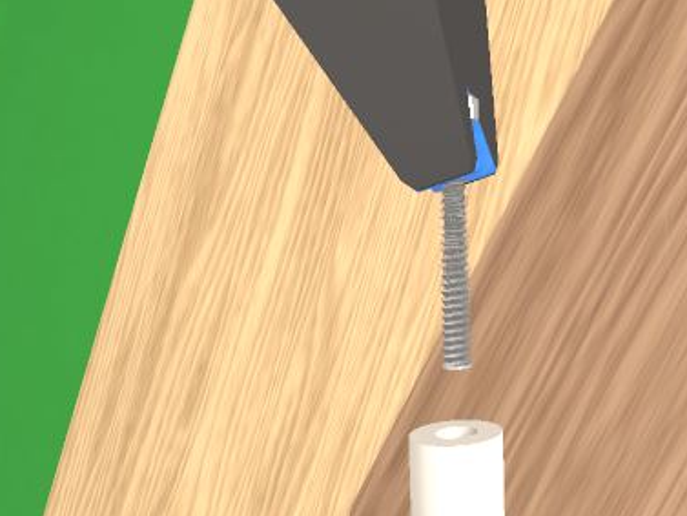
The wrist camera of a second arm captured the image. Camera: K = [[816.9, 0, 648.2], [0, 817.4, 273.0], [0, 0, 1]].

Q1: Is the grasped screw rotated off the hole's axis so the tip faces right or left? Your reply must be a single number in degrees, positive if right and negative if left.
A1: -0.1
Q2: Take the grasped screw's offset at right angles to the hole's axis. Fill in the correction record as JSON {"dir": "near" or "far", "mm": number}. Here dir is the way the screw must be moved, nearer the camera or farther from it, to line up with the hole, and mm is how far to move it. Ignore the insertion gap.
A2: {"dir": "near", "mm": 2}
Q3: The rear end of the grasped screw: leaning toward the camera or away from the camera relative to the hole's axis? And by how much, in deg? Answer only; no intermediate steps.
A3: Away, 0.2 degrees
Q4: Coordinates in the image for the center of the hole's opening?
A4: (456, 432)
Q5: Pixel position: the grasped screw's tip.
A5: (457, 367)
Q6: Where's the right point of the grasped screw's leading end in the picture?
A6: (472, 366)
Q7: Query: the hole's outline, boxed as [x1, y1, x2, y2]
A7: [434, 426, 477, 438]
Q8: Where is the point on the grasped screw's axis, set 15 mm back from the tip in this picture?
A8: (454, 219)
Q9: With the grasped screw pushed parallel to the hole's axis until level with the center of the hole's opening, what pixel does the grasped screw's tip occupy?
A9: (458, 425)
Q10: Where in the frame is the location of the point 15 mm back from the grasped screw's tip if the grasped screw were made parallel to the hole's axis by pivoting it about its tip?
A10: (454, 219)
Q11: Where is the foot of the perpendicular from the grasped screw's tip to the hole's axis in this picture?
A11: (454, 372)
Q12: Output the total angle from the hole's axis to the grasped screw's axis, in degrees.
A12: 0.2 degrees
